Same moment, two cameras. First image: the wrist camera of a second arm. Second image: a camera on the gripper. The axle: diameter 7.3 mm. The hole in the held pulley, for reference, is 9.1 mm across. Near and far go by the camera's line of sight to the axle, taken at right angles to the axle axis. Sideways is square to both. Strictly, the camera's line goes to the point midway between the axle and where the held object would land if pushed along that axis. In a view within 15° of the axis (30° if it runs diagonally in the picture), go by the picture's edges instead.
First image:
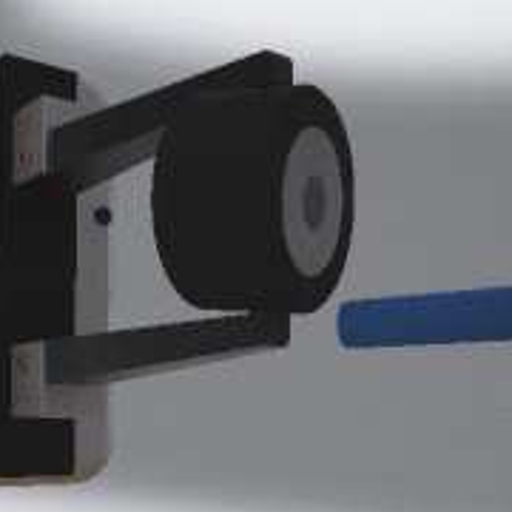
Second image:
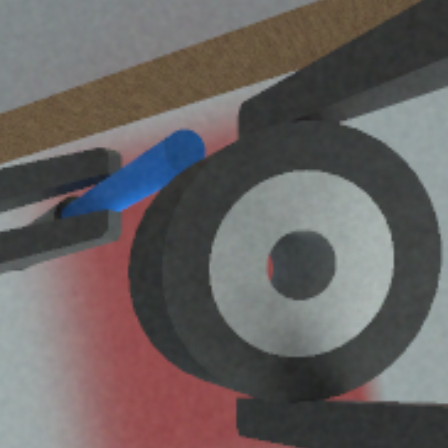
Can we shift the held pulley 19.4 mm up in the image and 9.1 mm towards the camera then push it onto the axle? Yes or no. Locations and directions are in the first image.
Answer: No. That move goes the wrong way. Tilt the held pulley's tail end 8° down in the image and 8° away from the camera, pivoting on its leading end. Shift the held pulley 19.4 mm down in the image and 9.1 mm towards the camera. Then guide it straight on.
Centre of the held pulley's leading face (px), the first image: [314, 202]
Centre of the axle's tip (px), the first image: [349, 325]
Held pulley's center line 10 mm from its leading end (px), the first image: [259, 203]
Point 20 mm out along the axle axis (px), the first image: [244, 332]
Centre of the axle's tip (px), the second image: [185, 151]
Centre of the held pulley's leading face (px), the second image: [243, 270]
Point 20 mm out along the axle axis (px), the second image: [252, 110]
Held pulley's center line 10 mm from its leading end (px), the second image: [270, 267]
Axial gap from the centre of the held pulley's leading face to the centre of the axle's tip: 9.6 mm
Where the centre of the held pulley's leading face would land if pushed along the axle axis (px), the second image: [212, 277]
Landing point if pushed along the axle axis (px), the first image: [366, 193]
